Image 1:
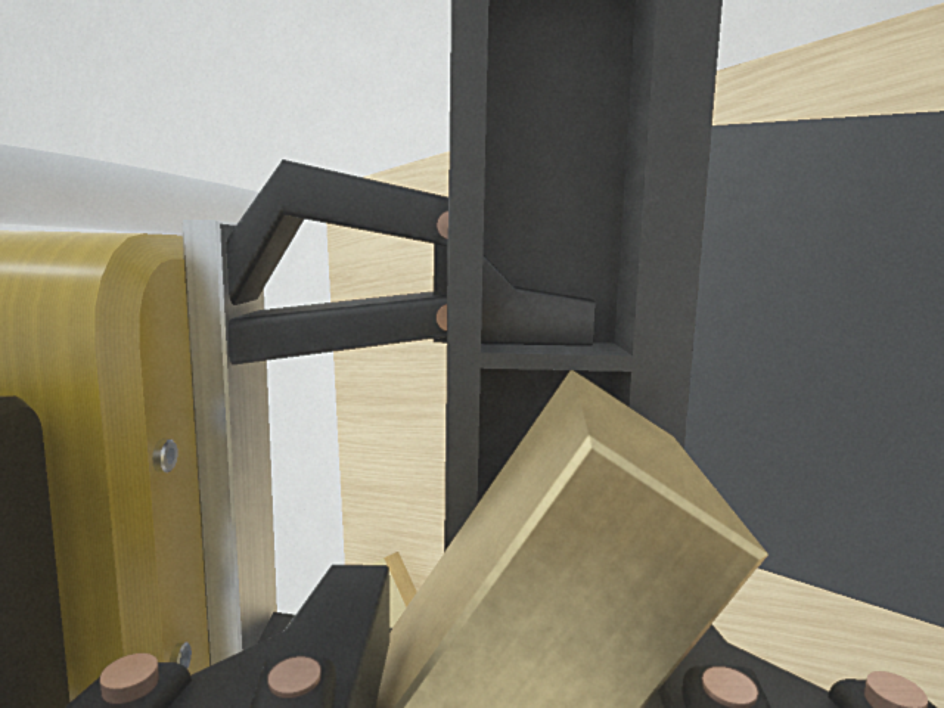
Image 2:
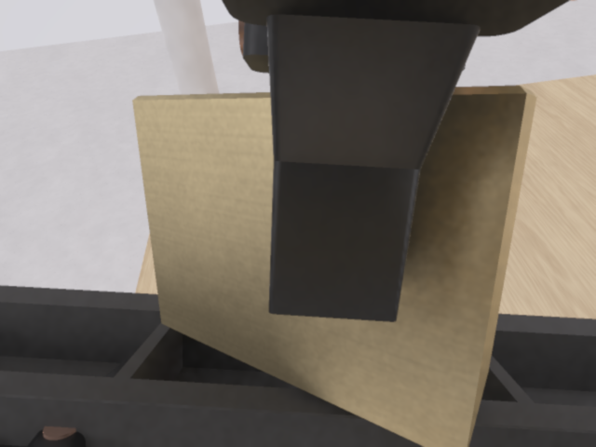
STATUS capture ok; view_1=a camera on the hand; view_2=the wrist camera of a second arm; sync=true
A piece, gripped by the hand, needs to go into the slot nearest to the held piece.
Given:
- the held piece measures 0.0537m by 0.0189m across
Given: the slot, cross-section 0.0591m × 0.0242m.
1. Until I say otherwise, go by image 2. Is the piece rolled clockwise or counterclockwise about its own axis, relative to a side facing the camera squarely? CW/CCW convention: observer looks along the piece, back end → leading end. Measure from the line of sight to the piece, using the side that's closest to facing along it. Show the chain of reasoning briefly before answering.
Across its leading end, its midline runs from [201, 306] to [471, 413]
Square to the camera, that would run from [158, 346] to [461, 350]
So it's rolled about 32° clockwise
Answer: Clockwise

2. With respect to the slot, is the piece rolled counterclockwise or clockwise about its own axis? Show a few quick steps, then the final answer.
Across its leading end, its midline runs from [201, 306] to [471, 413]
Matched to the slot, that would run from [158, 346] to [461, 350]
So it's rolled about 32° clockwise
Answer: Clockwise

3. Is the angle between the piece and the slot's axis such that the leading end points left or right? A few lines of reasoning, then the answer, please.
Leading end at [308, 348]
10 mm back along its center line: [308, 296]
If it were straight, that would be at [311, 293]
The difference has a component of 2.7 px left
At about 6.02 px/mm, that's 2.7 / 6.02 = 0.4 mm
Its back end leans asin(0.4 / 10) = 2° that way, so its leading end points right
Answer: Right

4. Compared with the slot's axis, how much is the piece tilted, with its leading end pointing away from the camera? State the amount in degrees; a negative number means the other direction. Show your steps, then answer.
Leading end at [308, 348]
10 mm back along its center line: [308, 296]
If it were straight, that would be at [311, 293]
The difference has a component of 2.7 px closer to the camera
At about 2.25 px/mm, that's 2.7 / 2.25 = 1.2 mm
Its back end leans asin(1.2 / 10) = 7° that way, so its leading end points farther from the camera
Answer: 7

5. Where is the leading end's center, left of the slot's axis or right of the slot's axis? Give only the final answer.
Left

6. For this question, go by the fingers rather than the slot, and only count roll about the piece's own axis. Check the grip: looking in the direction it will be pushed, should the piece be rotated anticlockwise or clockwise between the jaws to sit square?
It should be rotated anticlockwise between the jaws.

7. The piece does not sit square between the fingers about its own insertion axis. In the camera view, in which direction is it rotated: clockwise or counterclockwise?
Clockwise

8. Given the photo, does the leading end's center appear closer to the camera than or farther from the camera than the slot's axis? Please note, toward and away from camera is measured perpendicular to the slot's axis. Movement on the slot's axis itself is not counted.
Closer

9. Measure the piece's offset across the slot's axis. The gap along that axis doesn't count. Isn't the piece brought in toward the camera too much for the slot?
Yes
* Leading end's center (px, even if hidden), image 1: [526, 534]
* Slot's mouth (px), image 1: [548, 541]
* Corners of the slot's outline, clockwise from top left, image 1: [480, 368], [631, 371], [609, 697], [472, 694]
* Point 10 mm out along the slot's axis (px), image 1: [555, 573]
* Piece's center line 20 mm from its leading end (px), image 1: [521, 598]
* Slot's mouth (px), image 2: [319, 349]
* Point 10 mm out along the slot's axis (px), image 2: [323, 297]
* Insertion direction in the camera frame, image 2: [-0.05, 0.98, 0.19]
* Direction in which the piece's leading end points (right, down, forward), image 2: [0.01, 0.95, 0.30]
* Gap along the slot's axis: 2.2 mm
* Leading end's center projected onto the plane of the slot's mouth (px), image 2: [307, 359]
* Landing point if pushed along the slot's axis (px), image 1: [525, 528]
